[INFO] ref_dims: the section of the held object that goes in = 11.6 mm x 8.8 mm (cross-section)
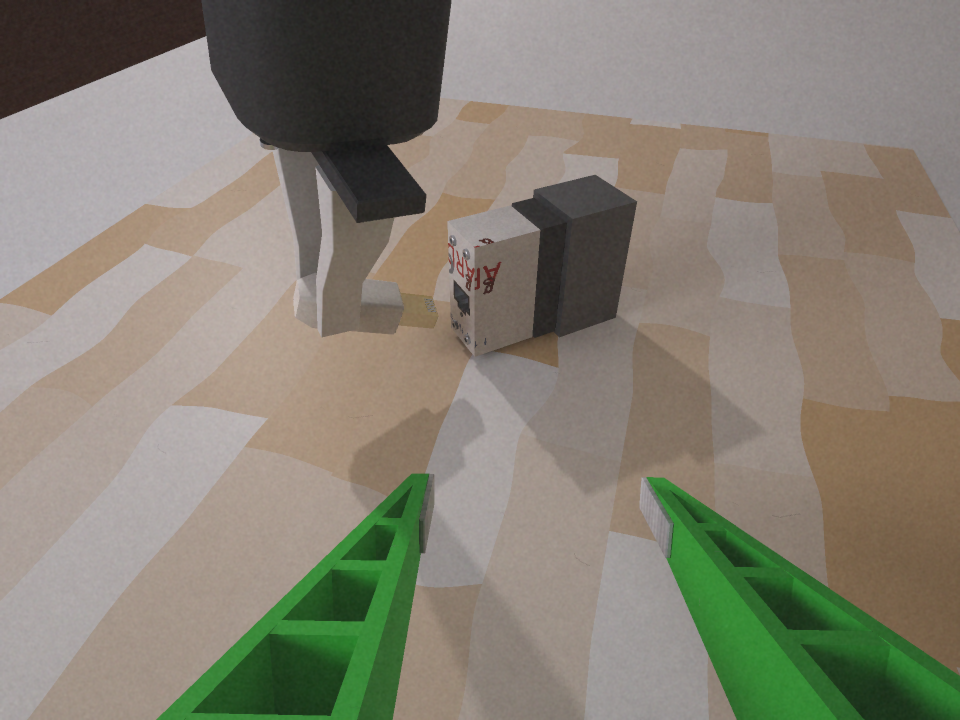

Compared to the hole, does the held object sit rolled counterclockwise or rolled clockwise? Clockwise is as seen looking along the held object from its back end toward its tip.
clockwise

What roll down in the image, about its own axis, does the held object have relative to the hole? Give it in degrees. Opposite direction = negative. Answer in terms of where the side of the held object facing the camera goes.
8

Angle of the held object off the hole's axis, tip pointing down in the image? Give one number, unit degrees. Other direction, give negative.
21

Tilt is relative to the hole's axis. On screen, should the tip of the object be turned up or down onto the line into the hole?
up

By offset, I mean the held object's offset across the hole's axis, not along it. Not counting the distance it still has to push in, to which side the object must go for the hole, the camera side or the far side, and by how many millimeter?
To the far side, 2.2 mm.

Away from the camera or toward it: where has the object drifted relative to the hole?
Toward it

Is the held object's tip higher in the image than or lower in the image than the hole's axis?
lower

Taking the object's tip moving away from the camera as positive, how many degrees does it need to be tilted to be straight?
-4°

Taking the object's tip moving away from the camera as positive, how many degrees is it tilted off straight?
4°

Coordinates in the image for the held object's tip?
(433, 312)

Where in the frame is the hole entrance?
(461, 297)

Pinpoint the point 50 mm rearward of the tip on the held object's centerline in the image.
(301, 299)

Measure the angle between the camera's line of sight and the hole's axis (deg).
69°

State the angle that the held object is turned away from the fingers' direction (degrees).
79°

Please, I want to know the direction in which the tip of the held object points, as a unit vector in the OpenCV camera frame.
[0.90, 0.06, 0.43]

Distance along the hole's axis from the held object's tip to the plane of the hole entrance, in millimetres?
14.0 mm

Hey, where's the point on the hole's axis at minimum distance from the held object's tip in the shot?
(429, 307)

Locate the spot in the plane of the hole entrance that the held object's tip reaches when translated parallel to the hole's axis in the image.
(465, 302)
